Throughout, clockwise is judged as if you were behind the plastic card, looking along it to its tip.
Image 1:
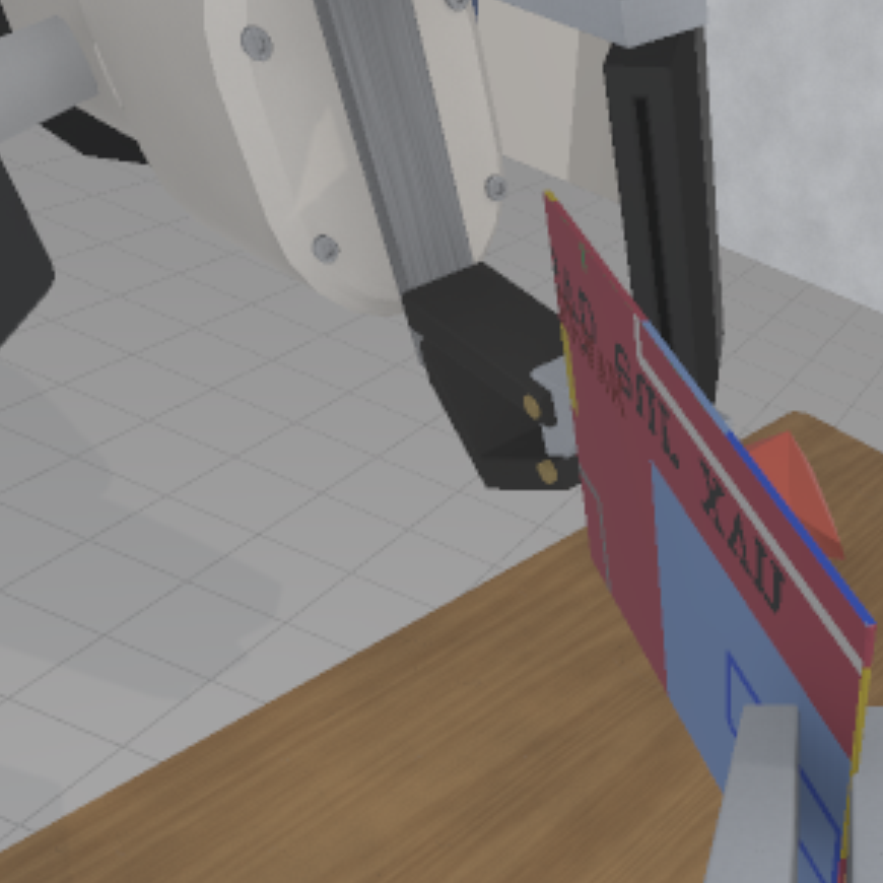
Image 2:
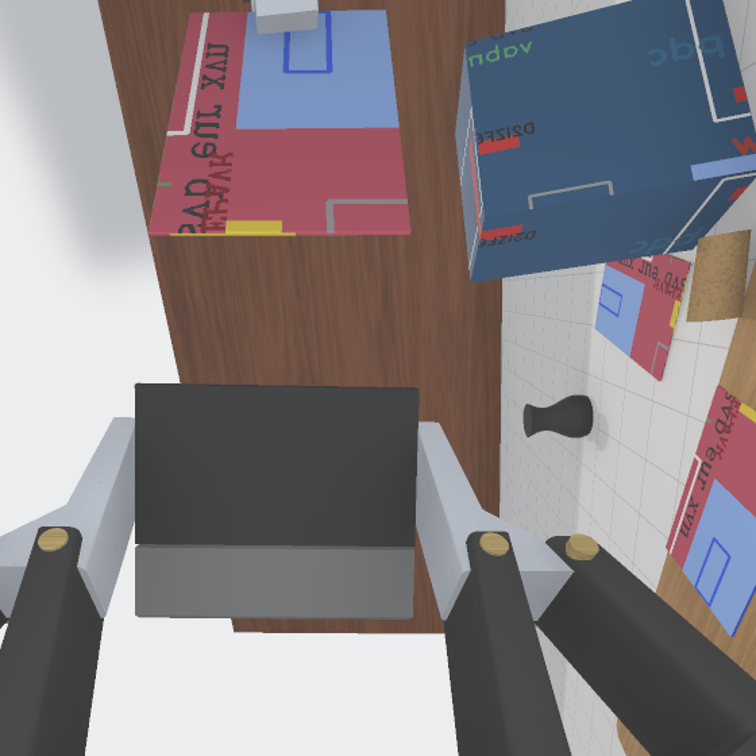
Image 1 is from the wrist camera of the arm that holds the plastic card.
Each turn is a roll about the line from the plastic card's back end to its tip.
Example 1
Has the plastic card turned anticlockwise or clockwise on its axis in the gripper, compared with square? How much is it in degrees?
3.2° clockwise
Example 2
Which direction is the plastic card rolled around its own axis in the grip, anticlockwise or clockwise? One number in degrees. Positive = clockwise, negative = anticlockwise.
3.2
